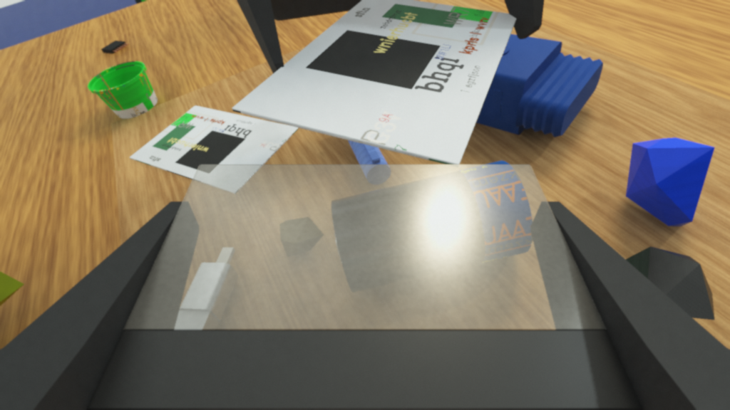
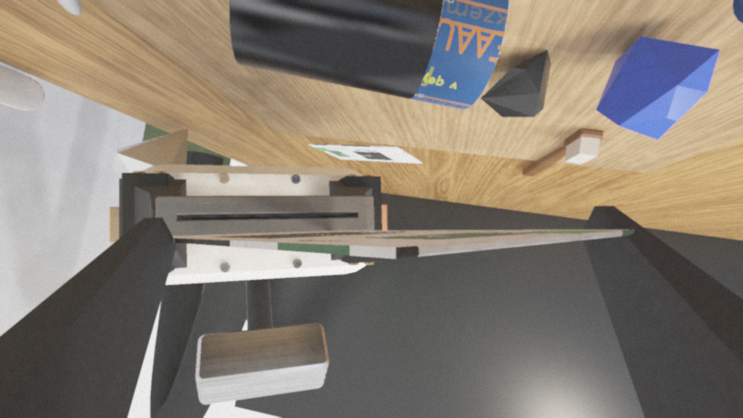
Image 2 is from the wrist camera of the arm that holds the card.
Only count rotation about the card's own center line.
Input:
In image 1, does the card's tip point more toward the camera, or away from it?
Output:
toward

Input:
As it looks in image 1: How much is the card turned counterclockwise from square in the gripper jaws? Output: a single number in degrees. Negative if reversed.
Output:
0

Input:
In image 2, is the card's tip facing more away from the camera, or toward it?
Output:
away
